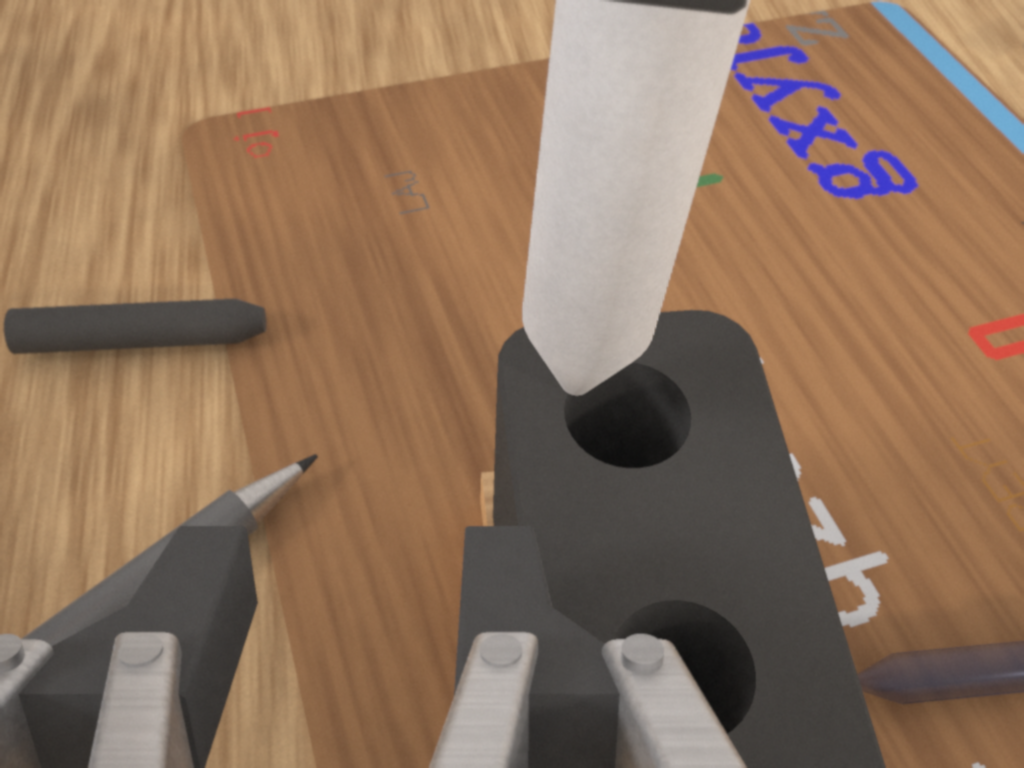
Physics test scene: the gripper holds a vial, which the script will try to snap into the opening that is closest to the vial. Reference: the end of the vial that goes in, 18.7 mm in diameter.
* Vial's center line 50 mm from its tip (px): (623, 142)

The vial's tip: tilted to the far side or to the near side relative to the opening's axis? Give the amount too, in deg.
Far side, 1°
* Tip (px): (575, 382)

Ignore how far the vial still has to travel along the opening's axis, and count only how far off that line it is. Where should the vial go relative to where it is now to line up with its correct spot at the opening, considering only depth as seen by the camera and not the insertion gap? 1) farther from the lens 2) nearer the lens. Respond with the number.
2
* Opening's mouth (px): (627, 413)
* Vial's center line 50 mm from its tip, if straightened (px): (610, 133)

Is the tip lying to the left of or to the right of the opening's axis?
Left
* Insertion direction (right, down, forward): [-0.03, 0.57, 0.82]
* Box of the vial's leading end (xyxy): [560, 369, 590, 395]
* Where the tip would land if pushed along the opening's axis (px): (573, 397)
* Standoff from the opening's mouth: 4.2 mm
